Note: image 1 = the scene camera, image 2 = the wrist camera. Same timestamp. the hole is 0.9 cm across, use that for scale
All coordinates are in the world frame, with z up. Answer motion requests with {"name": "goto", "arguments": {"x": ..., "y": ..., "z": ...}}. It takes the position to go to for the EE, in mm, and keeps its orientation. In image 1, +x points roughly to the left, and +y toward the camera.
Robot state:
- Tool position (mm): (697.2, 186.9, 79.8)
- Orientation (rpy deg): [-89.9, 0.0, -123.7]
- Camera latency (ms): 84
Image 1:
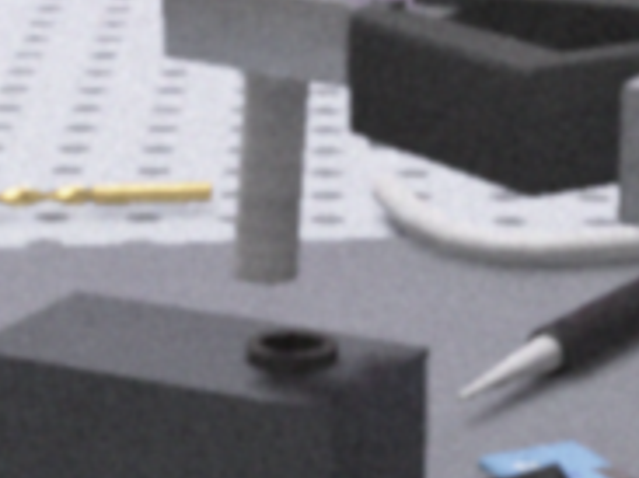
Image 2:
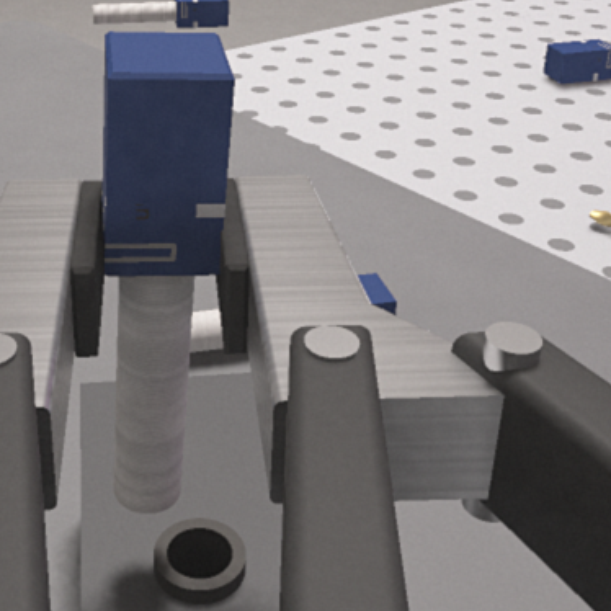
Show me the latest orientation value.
[-89.9, 0.0, -123.7]
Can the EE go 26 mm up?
{"name": "goto", "arguments": {"x": 697.2, "y": 186.9, "z": 105.8}}
